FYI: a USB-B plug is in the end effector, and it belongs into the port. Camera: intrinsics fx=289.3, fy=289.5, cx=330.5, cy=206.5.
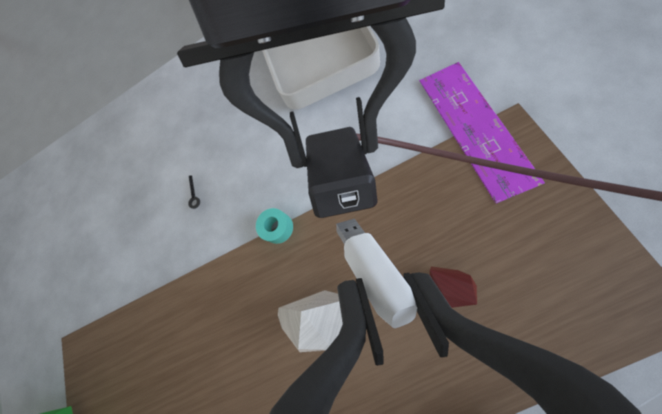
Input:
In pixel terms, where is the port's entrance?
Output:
(349, 199)

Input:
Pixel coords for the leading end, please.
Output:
(345, 227)

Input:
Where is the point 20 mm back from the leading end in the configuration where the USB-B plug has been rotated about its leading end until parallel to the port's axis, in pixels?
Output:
(352, 264)

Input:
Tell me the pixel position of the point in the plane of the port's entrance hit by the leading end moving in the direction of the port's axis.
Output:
(341, 205)

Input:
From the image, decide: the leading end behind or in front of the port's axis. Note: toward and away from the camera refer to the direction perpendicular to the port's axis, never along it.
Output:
Behind

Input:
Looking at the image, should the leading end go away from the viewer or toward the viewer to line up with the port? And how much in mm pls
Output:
Toward, 2.2 mm

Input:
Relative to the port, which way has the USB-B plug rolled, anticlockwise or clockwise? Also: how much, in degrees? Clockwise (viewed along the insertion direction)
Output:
Clockwise, 7 degrees
